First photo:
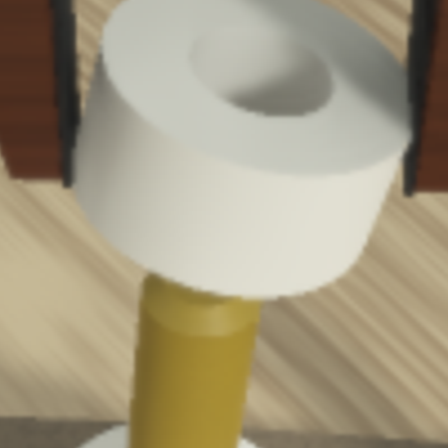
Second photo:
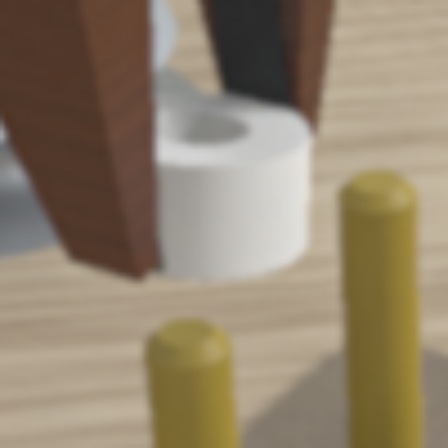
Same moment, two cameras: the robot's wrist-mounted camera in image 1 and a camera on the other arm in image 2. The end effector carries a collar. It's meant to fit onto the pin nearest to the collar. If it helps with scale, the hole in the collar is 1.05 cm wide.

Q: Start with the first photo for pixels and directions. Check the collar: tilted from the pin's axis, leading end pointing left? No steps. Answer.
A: Yes
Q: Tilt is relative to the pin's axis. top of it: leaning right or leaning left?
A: right
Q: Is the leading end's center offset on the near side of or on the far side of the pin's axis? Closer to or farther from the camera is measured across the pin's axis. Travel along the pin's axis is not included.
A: Near side
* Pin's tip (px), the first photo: [203, 279]
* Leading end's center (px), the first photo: [220, 193]
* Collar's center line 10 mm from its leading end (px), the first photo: [253, 94]
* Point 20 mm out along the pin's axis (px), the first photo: [228, 87]
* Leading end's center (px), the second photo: [198, 240]
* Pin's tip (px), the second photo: [185, 331]
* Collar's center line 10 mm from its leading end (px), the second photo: [200, 150]
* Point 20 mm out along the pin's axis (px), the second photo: [170, 164]
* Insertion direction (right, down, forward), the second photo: [0.03, 0.79, 0.62]
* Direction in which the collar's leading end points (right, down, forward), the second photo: [-0.05, 0.85, 0.52]
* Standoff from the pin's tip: 12 mm
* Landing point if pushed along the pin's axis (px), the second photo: [206, 336]
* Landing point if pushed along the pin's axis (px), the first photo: [206, 301]
